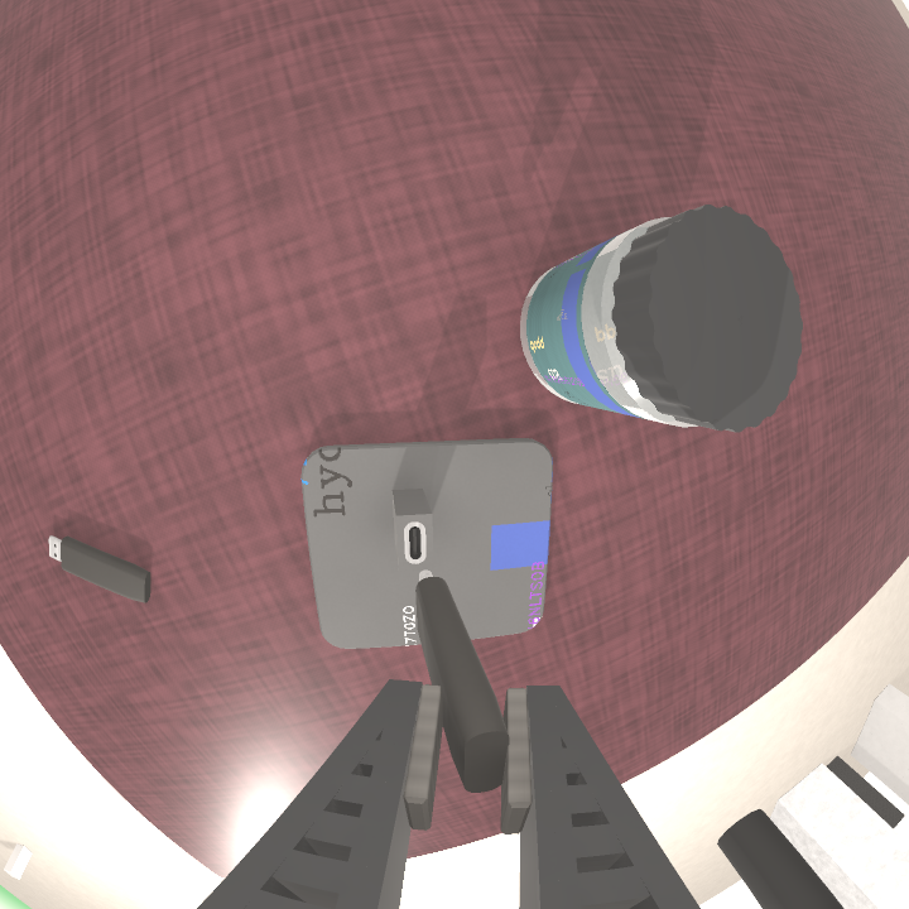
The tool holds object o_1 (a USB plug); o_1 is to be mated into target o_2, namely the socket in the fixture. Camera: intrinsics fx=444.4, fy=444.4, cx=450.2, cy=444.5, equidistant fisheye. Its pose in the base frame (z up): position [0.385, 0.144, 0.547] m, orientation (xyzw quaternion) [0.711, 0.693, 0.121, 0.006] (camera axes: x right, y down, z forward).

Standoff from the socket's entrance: 22.6 mm
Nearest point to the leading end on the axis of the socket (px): [426, 588]
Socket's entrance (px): [415, 543]
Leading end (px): [425, 588]
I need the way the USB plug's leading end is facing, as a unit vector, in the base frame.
[0.00, -0.04, -1.00]
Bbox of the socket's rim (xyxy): [408, 526, 421, 559]
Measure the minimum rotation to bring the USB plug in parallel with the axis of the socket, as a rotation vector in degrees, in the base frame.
[2, 0, 0]
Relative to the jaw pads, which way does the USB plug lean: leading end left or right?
Left
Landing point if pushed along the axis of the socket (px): [415, 543]
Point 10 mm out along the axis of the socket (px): [419, 561]
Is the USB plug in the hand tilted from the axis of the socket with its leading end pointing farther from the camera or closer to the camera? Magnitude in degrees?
0 deg
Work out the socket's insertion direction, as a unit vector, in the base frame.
[0.00, 0.00, -1.00]
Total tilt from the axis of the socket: 2 deg
